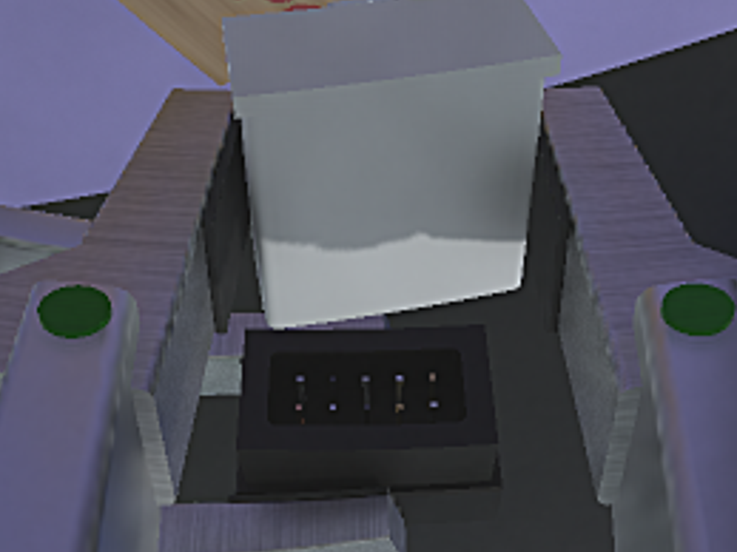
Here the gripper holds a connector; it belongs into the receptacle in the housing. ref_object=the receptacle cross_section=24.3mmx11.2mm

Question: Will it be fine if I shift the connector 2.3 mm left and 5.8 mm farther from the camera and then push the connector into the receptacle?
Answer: Not yet. Tilt the connector's tail end 8 deg closer to the camera, pivoting on its leading end. Turn it 11 deg clockwise, as seen from its tail end. Then make that move, and slide it straight in.
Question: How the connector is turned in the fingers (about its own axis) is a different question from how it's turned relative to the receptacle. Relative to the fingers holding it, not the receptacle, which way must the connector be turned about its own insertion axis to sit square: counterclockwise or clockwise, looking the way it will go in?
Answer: Clockwise
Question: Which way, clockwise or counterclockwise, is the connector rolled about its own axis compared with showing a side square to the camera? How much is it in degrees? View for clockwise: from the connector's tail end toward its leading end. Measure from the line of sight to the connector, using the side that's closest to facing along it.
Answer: Counterclockwise, 13 deg
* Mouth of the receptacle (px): (366, 387)
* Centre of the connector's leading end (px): (385, 272)
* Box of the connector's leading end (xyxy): [253, 215, 523, 332]
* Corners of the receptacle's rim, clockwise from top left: (270, 351), (460, 347), (467, 421), (266, 425)
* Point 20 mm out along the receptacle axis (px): (363, 303)
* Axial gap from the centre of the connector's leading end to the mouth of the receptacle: 34.1 mm
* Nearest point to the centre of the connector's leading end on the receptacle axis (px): (360, 226)
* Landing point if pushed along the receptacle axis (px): (385, 426)
